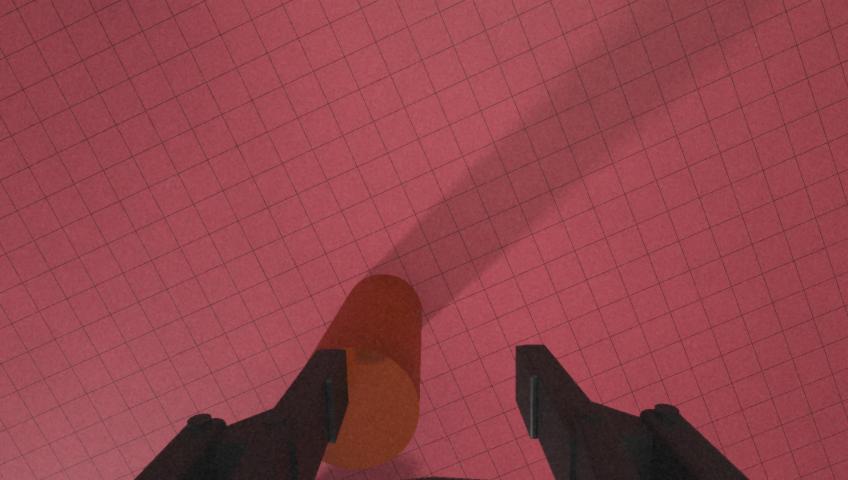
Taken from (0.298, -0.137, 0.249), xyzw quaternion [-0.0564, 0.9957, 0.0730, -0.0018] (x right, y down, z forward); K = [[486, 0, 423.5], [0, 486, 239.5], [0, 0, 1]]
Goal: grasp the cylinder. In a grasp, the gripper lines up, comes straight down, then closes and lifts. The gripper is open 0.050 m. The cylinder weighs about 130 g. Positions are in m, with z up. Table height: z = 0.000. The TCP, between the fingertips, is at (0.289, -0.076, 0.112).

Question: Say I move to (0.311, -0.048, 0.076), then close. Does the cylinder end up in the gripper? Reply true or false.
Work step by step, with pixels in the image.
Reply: Open fingertips: (298, 401) and (430, 398)
Their height above the table: 0.076 m
Way in: clear.
The fingers overlap it by 0.029 m from their tips.
Width at the pads: 0.040 m
Once gripped, the pads press on it about 10° from head-on.
Weight: about 130 g
Center of mass: (372, 348), 0.012 m horizontally from the middle of where it's gripped
The pads can hold that.
Answer: true
